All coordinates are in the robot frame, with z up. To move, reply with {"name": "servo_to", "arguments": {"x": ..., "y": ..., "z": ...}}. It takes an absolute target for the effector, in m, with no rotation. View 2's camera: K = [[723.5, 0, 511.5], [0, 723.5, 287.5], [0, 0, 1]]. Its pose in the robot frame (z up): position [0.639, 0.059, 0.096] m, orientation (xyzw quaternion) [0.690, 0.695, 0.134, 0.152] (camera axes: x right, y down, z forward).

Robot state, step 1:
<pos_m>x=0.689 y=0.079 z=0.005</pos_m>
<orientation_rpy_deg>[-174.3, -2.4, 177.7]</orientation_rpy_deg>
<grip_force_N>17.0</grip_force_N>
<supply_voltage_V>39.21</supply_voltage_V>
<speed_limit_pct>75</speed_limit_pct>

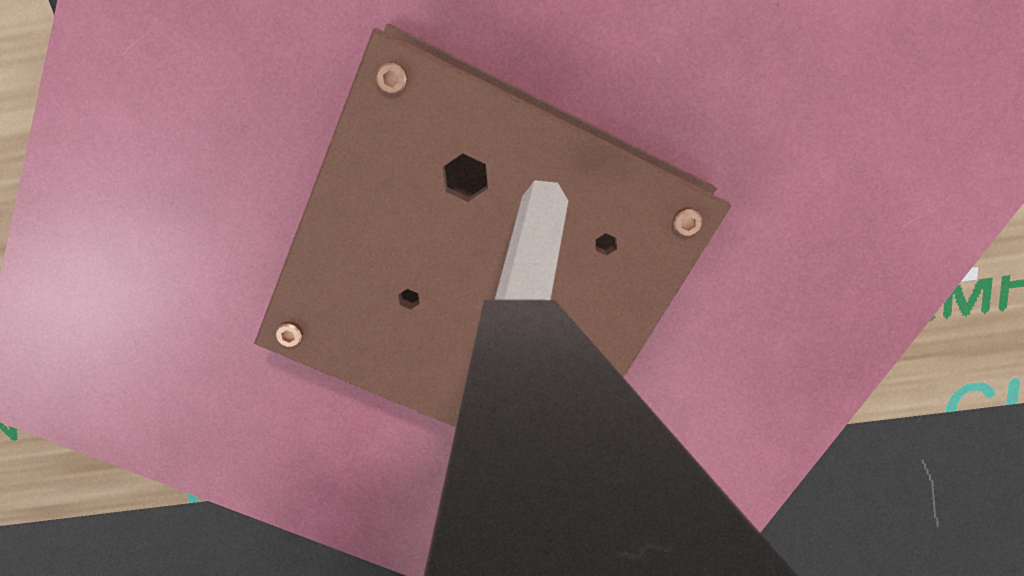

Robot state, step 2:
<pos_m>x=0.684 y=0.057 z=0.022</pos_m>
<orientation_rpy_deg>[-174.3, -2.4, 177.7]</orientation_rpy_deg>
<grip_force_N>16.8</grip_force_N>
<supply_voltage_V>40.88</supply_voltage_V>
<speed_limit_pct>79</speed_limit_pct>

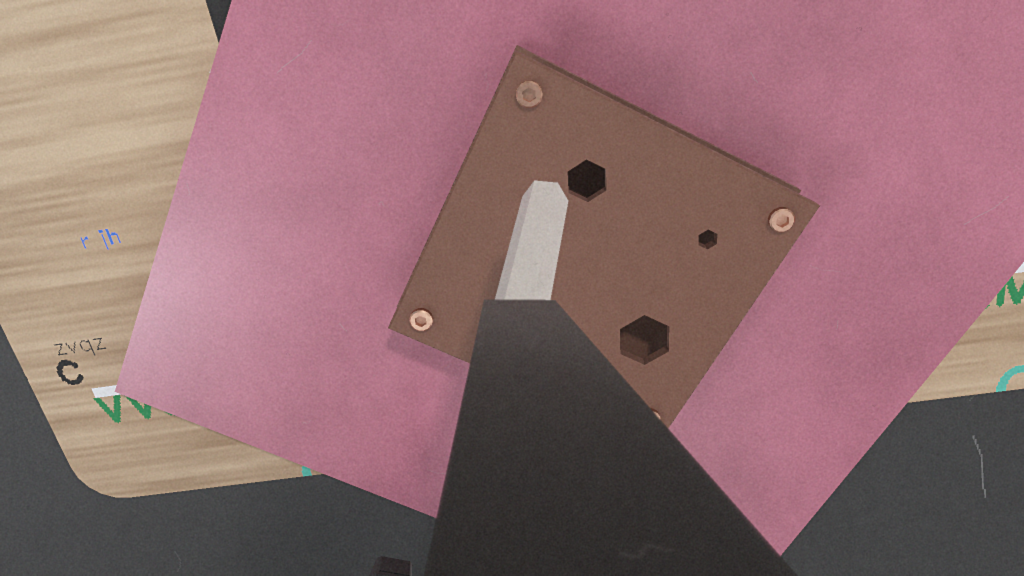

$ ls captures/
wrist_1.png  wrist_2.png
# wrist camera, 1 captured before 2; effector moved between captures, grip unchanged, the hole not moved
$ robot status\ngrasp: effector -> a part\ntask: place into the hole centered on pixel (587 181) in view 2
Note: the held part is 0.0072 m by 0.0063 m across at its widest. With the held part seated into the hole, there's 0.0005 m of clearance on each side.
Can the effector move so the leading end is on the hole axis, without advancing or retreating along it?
{"name": "servo_to", "arguments": {"x": 0.688, "y": 0.065, "z": 0.022}}
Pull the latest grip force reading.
16.8 N
